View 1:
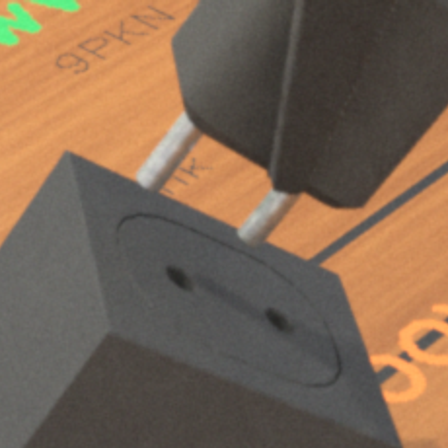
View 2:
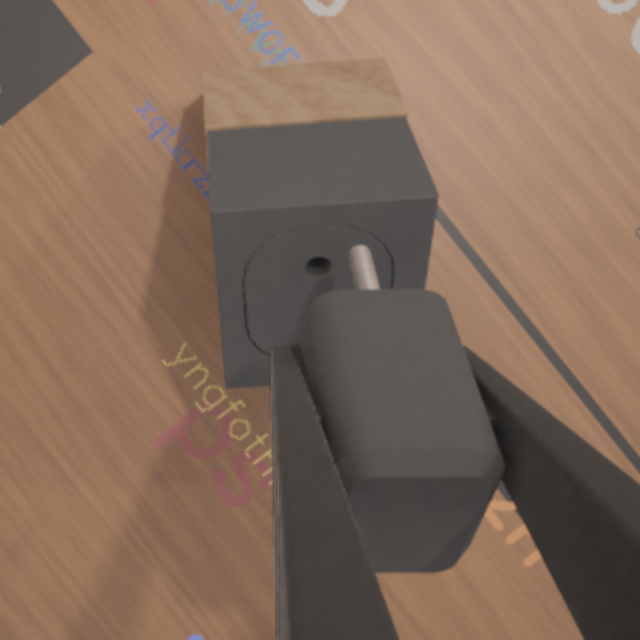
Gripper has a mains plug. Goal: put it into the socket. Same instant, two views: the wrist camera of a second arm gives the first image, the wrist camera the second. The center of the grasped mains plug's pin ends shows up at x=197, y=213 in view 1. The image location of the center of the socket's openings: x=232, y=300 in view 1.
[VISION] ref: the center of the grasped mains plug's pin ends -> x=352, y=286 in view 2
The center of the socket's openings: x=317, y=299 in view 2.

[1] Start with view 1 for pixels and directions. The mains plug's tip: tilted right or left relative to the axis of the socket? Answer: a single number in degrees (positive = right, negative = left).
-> -2
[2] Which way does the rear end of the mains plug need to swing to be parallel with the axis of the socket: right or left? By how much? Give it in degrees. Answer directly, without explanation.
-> 2° left
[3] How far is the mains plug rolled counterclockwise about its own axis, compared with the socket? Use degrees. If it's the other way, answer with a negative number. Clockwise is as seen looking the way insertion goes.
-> -5
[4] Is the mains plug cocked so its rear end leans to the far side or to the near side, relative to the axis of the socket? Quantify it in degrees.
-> 1° to the far side
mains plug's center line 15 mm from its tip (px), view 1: x=253, y=143
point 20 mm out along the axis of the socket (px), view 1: x=302, y=208
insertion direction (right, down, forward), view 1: [-0.62, 0.66, 0.43]
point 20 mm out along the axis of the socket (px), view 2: x=329, y=363
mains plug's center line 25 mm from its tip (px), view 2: x=372, y=378
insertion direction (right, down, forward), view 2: [0.00, -0.64, 0.76]
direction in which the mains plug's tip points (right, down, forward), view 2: [0.00, -0.67, 0.74]
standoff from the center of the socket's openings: 8.5 mm
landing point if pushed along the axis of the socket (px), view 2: x=346, y=261
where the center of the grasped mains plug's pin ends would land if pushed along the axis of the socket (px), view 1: x=168, y=252
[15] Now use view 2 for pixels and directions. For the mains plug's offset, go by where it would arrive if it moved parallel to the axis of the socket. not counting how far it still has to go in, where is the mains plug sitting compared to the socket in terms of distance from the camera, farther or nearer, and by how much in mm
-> nearer, 9.5 mm
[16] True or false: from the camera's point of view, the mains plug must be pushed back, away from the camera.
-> True
